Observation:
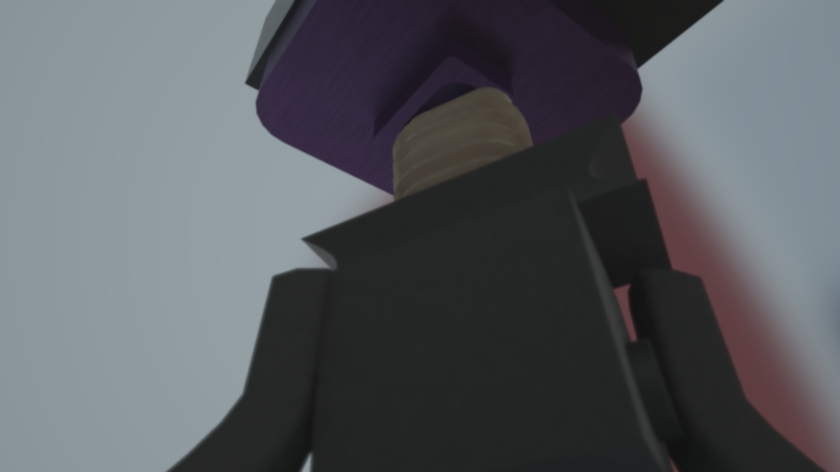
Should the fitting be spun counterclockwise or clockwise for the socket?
Counterclockwise

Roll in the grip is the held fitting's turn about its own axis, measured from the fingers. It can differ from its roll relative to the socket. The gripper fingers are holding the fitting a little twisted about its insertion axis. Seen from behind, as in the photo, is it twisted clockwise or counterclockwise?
Counterclockwise

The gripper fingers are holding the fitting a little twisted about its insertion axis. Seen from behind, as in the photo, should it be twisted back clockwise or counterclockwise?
Clockwise

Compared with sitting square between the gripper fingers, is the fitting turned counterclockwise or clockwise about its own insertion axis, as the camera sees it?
Counterclockwise

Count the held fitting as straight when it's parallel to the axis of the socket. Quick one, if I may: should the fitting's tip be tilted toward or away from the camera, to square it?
Toward

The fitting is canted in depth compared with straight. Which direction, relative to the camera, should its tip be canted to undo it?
Toward the camera

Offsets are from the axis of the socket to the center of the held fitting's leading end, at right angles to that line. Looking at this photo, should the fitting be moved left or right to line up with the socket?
It should be moved left.

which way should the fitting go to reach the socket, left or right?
left

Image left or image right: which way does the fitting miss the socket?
Image right

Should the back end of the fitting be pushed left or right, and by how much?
Left, 4°

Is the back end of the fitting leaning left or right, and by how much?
Right, 4°

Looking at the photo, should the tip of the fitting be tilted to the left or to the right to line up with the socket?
To the right.

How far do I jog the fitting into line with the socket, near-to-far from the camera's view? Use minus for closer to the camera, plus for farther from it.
+11 mm
